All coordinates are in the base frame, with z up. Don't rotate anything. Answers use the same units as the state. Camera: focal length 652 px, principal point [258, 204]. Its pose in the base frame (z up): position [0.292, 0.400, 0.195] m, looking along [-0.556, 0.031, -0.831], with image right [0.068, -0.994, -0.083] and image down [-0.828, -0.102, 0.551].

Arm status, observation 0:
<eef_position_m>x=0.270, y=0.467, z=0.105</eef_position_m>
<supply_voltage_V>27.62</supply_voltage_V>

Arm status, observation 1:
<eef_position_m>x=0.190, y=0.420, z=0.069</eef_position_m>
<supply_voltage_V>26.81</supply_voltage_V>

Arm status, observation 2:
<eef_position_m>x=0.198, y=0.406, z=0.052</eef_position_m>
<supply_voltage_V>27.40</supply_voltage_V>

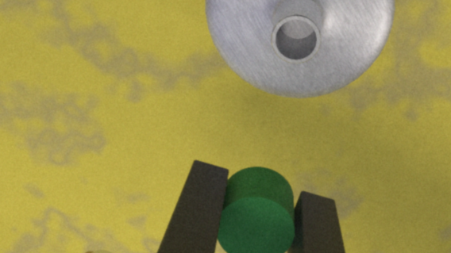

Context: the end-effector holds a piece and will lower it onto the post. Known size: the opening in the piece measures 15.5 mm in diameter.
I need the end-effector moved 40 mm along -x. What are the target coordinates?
x=0.158, y=0.406, z=0.052
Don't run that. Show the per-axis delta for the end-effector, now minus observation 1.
x=0.008, y=-0.014, z=-0.017
